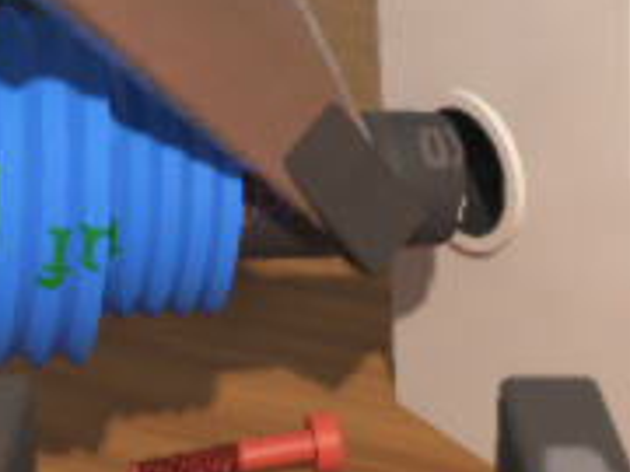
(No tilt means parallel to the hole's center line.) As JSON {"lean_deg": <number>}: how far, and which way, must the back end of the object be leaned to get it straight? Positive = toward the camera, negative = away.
{"lean_deg": 10.2}
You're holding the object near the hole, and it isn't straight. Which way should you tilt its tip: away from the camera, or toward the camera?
away
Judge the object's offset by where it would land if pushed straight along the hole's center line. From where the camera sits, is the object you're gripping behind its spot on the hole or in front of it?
In front
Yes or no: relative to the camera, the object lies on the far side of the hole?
No
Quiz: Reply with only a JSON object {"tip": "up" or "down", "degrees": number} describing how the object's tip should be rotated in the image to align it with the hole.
{"tip": "up", "degrees": 14.5}
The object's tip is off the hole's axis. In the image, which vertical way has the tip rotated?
Down
